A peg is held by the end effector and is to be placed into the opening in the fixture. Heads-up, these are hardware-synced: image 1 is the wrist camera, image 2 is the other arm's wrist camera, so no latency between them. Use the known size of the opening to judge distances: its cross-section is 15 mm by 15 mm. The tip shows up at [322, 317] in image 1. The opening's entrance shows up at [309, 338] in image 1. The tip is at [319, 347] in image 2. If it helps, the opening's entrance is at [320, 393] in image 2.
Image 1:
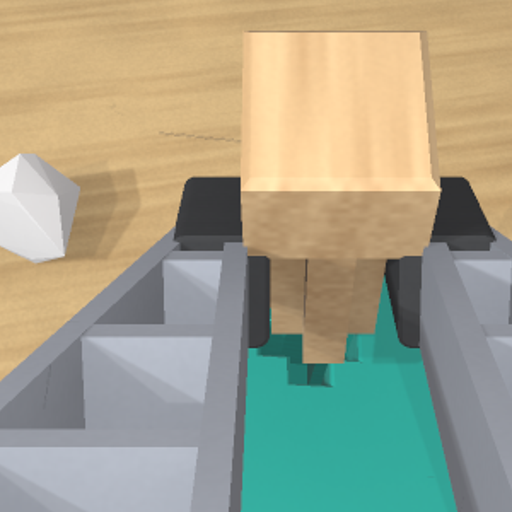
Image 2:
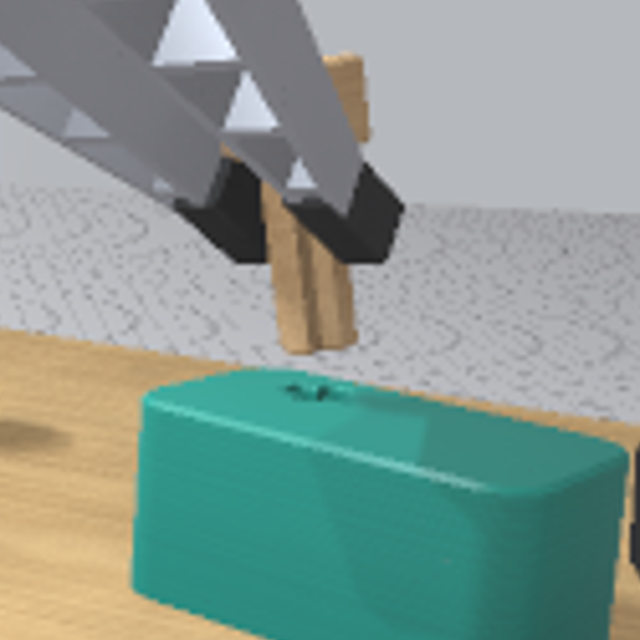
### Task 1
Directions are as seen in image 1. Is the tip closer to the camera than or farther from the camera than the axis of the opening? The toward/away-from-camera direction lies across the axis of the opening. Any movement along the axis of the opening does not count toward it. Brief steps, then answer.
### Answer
Image 1: tip at [322, 317], opening at [309, 338]
Image 2: tip at [319, 347], opening at [320, 393]
Let g be the gap along the axis, d the offset away from image 1's camera, and s the offset to the right in image 1
s ≈ 0.8 mm
In image 1 it looks 3.3 mm out along the axis: 0.53 g + 0.85 d = 3.3
In image 2 it looks 9.0 mm out along the axis: 0.97 g + 0.15 d - 0.17 s = 9.0
Solving: g = 9.8 mm, d = -2.2 mm
So: closer
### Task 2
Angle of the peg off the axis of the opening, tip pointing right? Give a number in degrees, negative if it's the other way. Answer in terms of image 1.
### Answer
5
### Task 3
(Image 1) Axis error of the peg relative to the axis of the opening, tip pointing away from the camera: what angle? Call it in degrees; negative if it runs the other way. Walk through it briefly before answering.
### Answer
If it were straight, the peg would be seen about 33° from end-on
It's seen about 24° from end-on
Its rear end leans 33 - 24 = 9° closer to the camera, so its tip points farther from the camera
So: 9
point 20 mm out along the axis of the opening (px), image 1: [332, 264]
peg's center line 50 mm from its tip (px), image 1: [336, 131]
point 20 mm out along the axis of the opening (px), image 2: [329, 294]
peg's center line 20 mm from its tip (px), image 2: [307, 247]
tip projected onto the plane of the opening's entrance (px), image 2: [315, 394]
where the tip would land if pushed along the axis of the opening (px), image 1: [311, 351]
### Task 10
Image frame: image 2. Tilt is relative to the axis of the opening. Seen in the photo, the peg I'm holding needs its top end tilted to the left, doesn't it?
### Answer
No
